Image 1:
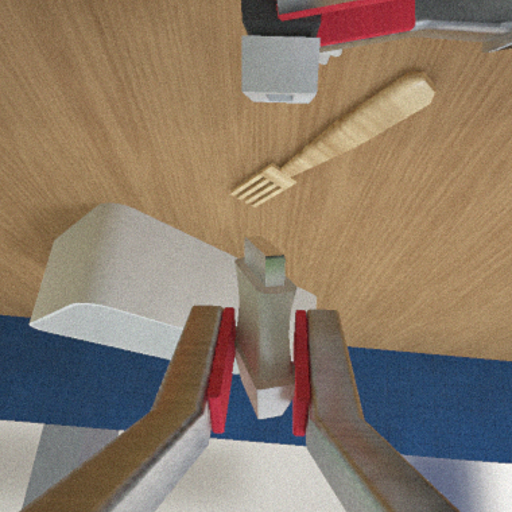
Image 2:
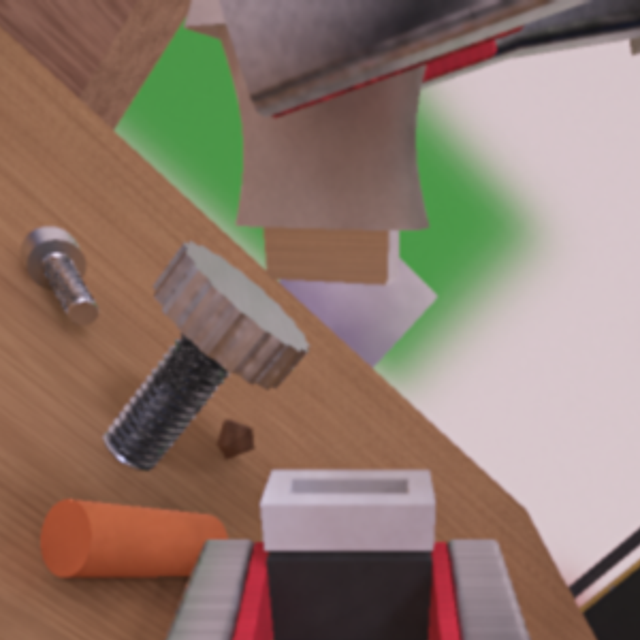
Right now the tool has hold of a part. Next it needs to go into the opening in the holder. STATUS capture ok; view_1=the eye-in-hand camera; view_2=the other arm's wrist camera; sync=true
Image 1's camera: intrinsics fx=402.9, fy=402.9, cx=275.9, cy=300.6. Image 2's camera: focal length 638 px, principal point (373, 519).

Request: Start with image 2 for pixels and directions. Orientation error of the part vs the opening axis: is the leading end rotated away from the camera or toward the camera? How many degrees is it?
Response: 0 degrees
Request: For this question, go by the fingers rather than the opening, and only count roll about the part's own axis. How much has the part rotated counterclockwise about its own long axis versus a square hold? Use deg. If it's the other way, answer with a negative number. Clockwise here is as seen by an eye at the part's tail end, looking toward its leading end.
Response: -20
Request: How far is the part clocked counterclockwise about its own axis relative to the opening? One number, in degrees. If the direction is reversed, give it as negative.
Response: -20
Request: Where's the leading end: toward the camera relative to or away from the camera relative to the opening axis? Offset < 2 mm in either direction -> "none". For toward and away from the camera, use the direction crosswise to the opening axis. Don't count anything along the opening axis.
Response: away
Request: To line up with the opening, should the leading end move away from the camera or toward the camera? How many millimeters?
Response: toward, 2.6 mm
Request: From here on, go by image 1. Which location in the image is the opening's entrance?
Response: (280, 98)
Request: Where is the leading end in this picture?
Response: (263, 245)
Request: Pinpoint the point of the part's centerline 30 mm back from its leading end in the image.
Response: (261, 371)
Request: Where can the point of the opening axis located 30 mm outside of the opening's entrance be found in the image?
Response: (275, 264)
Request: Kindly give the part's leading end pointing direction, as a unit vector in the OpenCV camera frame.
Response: [0.03, -0.92, -0.39]
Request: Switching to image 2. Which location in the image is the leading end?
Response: (332, 280)
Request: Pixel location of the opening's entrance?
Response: (349, 486)
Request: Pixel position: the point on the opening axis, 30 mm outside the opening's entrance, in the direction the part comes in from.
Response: (344, 251)
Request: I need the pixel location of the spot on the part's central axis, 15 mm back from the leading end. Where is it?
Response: (327, 136)
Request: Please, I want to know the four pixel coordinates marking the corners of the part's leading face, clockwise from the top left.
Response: (270, 279), (283, 275), (395, 281), (385, 285)
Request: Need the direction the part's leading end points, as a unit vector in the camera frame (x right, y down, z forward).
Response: [0.00, 0.88, 0.48]
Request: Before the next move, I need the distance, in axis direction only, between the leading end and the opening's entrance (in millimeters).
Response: 26.5 mm
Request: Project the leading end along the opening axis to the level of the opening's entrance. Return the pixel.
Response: (337, 478)
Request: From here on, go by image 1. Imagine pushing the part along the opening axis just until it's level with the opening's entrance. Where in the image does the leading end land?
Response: (266, 98)
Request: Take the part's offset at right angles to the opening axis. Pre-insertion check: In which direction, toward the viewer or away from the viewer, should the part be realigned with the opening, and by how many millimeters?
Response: Toward the viewer, 1.8 mm
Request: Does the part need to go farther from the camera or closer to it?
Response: Closer to the camera, by 1.8 mm.
